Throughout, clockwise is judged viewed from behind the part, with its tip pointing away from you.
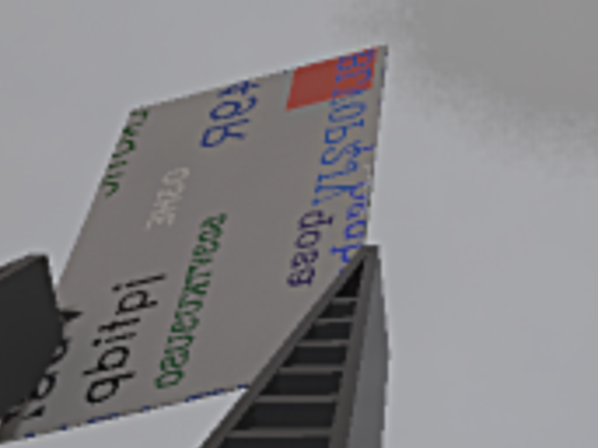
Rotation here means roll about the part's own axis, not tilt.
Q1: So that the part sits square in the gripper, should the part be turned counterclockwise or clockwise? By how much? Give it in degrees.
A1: 11.7 degrees clockwise
